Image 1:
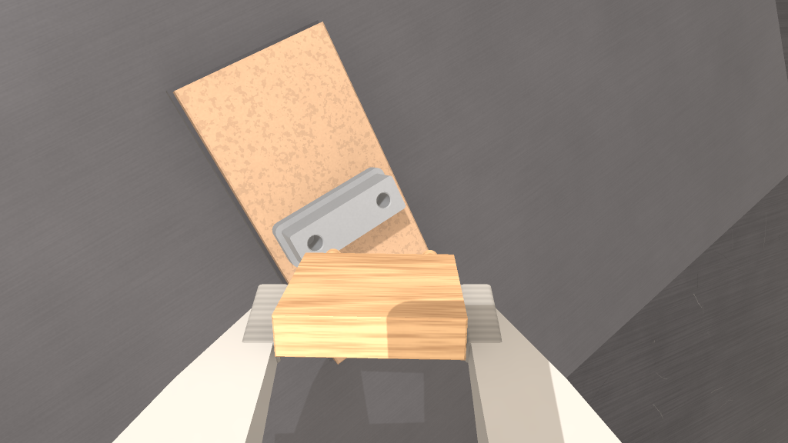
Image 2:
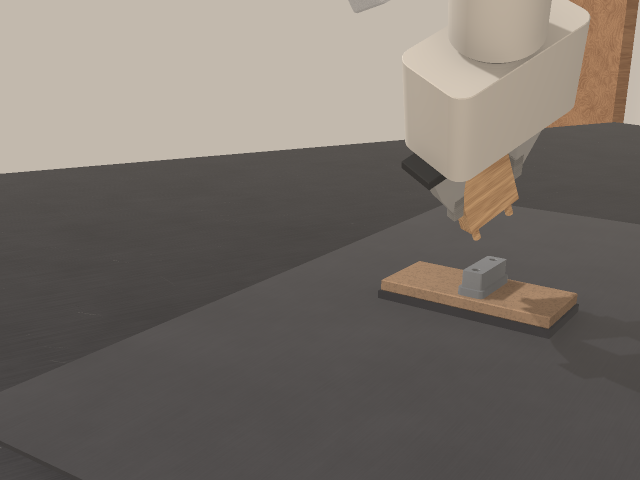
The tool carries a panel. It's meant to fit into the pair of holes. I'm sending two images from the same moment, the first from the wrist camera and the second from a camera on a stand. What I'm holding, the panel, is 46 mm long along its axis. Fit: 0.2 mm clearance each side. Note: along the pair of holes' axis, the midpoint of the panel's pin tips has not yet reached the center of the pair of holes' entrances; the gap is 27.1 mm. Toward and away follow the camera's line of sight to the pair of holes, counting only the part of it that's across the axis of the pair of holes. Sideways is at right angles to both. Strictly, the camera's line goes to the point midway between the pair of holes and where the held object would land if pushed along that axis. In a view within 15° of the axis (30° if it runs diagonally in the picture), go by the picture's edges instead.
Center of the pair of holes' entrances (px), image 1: x=350, y=221
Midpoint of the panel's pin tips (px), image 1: x=381, y=256
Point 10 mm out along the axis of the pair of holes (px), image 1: x=362, y=226
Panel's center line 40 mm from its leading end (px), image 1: x=371, y=324
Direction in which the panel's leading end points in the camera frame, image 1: [0.03, -0.31, 0.95]
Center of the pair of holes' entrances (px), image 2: x=485, y=264
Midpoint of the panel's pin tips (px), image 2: x=493, y=226
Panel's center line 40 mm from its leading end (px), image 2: x=479, y=175
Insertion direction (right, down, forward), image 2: [-0.02, 0.96, 0.27]
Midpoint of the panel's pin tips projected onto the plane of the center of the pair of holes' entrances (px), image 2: x=489, y=267
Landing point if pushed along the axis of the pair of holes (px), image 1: x=347, y=239
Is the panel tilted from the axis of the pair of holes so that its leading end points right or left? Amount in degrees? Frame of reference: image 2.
Right, 15 degrees
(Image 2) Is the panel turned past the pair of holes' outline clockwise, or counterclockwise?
clockwise
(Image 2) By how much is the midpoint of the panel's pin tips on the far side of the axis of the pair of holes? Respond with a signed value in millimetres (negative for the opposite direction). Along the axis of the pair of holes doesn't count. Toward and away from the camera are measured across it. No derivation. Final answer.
-5.3
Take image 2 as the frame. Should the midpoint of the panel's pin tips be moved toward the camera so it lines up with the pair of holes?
No
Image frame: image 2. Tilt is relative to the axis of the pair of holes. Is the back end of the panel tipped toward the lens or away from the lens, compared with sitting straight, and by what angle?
Toward the lens, 26°
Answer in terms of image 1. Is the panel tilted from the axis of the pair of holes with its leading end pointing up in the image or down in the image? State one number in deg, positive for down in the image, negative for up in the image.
-20
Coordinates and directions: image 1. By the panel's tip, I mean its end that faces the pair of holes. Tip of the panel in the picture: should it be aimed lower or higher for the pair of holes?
lower
